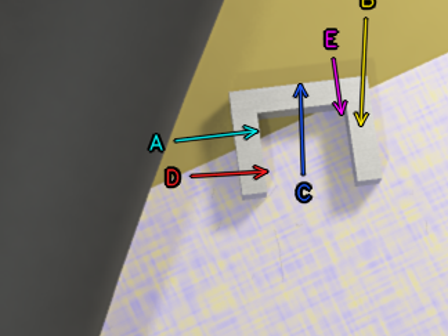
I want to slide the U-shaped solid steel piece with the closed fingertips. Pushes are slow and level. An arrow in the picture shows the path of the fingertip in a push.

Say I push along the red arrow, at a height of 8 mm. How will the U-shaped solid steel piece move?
It slides, and turns counterclockwise by about 15° (seen from above).
